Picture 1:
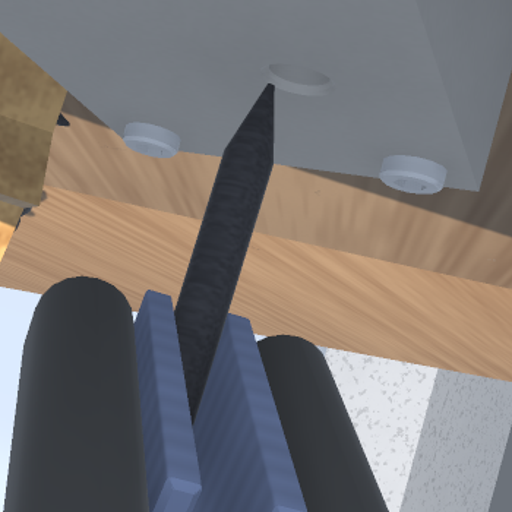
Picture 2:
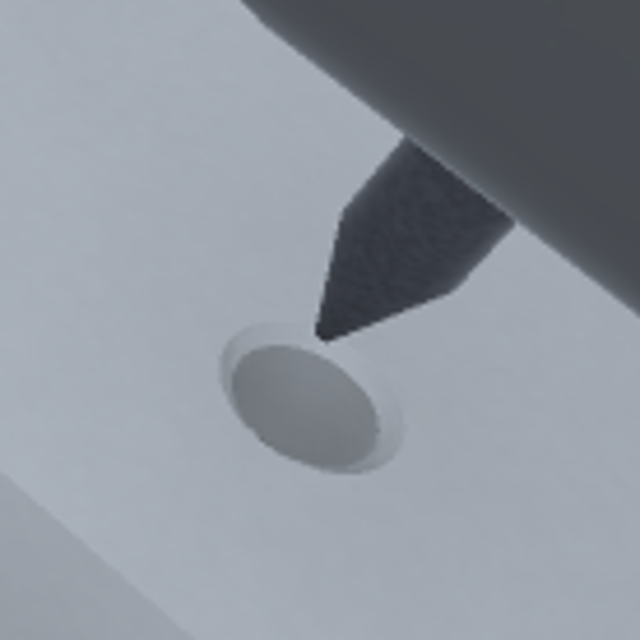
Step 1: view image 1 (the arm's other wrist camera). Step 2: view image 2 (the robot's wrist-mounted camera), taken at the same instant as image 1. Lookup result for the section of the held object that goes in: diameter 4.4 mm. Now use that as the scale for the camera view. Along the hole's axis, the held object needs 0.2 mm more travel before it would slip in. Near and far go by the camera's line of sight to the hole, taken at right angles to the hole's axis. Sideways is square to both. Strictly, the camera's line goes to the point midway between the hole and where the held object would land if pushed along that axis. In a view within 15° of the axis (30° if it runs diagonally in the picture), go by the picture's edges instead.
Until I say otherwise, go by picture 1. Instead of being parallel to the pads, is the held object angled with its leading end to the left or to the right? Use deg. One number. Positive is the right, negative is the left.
2.6
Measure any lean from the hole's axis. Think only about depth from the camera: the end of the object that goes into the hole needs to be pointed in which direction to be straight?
Toward the camera
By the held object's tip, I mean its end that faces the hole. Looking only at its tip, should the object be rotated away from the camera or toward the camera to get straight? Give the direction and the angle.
Toward the camera, 2.9°
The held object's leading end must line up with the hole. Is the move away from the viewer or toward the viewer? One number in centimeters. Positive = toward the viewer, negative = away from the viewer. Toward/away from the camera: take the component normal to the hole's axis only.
0.21
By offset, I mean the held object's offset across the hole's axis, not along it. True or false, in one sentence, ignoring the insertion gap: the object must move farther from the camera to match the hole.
False, it must not move farther from the camera.
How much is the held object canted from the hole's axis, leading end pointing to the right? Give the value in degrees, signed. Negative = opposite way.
1.9
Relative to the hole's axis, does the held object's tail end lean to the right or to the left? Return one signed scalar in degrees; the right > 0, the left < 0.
-1.9
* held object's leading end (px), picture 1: (270, 85)
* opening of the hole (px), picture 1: (297, 80)
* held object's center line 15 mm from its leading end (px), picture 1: (219, 250)
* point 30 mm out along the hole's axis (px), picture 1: (203, 426)
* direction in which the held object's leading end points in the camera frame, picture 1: [0.30, -0.95, 0.05]
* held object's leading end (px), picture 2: (323, 334)
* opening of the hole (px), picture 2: (311, 396)
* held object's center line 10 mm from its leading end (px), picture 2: (445, 196)
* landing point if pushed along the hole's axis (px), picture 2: (321, 337)
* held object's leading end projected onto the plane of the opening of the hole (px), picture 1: (271, 83)
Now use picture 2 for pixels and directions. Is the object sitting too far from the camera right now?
Yes
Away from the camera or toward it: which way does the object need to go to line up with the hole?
toward
